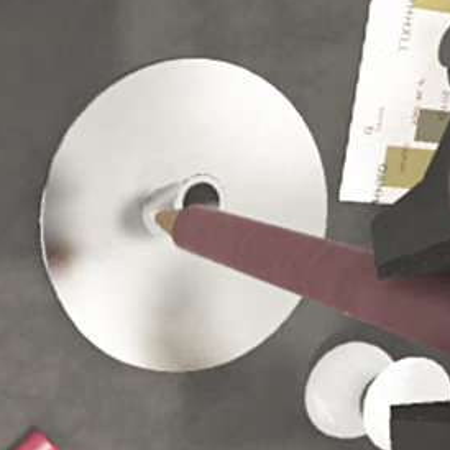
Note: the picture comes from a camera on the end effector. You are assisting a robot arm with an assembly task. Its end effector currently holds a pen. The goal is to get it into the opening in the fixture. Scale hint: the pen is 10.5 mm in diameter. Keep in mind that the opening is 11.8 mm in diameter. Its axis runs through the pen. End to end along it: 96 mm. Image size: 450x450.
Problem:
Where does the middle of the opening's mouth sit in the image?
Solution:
(201, 203)

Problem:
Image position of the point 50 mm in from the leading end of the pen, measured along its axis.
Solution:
(303, 264)

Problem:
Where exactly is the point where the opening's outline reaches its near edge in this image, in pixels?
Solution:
(182, 207)

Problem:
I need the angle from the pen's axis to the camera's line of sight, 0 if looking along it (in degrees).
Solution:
36°

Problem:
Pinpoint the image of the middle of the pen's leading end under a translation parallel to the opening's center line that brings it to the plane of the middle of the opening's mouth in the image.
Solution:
(126, 220)

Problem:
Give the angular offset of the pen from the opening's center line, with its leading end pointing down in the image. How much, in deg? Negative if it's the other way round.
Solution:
-18

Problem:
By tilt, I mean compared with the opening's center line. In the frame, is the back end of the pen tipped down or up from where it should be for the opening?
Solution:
down

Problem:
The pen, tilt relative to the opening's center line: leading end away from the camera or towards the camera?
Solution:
towards

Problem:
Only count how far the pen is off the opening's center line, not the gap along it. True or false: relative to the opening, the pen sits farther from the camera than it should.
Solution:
False

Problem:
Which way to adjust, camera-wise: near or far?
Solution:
Far.
